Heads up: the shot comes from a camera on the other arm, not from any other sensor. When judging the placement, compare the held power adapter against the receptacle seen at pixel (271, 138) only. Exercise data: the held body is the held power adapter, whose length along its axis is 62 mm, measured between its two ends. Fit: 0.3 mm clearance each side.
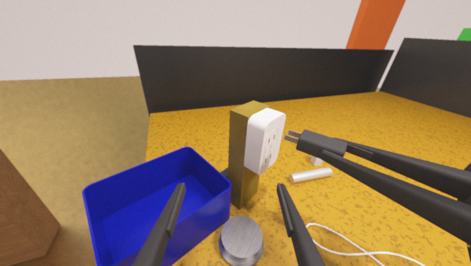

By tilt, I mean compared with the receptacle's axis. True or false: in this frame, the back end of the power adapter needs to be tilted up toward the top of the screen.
False
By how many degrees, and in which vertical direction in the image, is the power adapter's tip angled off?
3° down
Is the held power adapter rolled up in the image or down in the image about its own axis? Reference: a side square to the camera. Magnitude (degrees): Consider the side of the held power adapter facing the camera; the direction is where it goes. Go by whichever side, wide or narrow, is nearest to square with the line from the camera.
Unclear from this view: probably between 18 degrees down and 58 degrees down. A closer look or another angle would help.
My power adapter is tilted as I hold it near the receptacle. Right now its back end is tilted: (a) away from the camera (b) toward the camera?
a
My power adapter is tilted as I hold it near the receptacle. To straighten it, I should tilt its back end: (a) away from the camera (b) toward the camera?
b
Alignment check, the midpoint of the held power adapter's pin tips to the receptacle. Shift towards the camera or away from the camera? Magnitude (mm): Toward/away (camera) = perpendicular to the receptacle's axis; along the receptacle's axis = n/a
Unclear from this view: probably between 1 mm towards and 14 mm away. A closer look or another angle would help.
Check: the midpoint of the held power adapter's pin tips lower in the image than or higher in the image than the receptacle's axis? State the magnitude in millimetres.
Higher, 12 mm
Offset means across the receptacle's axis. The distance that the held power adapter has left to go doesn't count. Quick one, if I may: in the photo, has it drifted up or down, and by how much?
Up, 12 mm
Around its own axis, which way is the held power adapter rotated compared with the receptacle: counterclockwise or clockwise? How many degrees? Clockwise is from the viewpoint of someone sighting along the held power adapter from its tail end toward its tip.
Hard to tell from this view: probably between 17 degrees clockwise and 23 degrees counterclockwise. A closer look or another angle would help.
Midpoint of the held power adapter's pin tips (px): (286, 134)
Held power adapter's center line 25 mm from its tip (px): (307, 141)
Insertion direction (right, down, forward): [-0.75, -0.37, 0.55]
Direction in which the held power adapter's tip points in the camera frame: [-0.82, -0.33, 0.47]
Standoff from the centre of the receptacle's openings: 18 mm
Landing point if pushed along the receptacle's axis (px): (273, 128)
